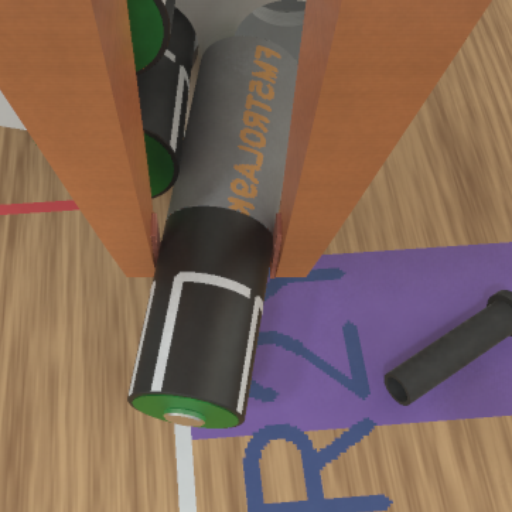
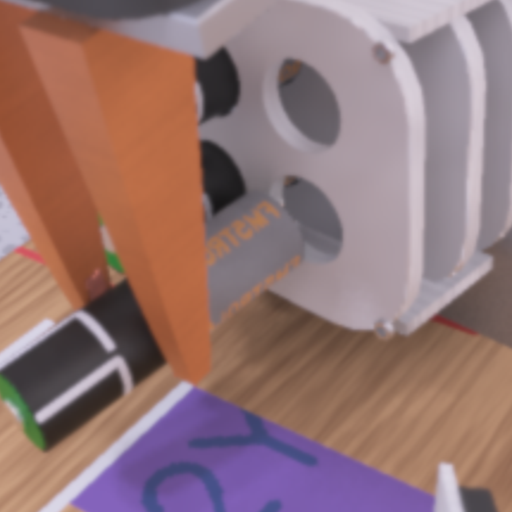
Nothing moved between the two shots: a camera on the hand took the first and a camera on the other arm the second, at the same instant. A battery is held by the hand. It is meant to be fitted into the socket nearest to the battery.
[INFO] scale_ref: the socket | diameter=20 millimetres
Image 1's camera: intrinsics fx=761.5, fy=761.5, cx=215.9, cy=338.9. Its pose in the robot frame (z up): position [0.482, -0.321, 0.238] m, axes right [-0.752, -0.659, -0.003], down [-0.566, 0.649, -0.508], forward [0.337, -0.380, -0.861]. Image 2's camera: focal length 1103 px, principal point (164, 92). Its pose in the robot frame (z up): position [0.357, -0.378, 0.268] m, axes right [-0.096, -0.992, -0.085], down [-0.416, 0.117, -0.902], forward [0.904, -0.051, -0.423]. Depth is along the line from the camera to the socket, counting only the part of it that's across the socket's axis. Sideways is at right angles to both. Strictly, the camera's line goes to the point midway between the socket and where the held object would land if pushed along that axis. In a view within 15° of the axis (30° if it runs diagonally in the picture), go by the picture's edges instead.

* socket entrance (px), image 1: (287, 49)
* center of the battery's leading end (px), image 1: (250, 70)
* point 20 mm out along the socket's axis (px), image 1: (285, 130)
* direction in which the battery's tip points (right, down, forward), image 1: [0.17, -0.93, 0.34]
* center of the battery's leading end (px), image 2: (275, 227)
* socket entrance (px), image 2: (304, 220)
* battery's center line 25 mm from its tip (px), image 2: (184, 292)
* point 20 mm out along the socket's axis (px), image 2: (237, 262)
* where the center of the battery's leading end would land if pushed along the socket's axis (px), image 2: (281, 223)
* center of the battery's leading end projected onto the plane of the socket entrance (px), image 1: (250, 63)

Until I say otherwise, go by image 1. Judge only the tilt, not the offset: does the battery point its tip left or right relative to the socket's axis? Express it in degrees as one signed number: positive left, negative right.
-6

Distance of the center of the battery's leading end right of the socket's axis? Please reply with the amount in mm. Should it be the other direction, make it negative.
-6.6

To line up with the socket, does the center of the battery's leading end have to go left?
no

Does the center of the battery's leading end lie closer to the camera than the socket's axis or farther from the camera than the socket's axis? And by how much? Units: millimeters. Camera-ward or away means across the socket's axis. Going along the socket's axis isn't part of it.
3.3 mm farther

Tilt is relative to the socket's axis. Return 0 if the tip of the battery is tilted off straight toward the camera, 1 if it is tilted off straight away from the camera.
0

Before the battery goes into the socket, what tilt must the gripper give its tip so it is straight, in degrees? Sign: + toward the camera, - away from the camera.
-10°

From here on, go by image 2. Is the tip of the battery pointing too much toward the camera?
Yes

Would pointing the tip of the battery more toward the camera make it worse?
Yes
